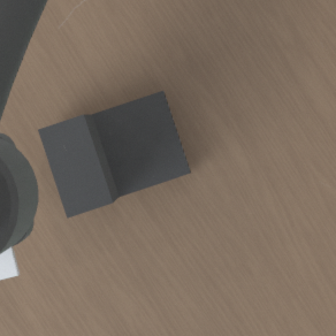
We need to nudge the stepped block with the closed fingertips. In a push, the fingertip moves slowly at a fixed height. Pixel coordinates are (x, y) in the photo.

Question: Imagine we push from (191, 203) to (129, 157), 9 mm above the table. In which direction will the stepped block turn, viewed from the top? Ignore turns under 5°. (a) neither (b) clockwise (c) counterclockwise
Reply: c
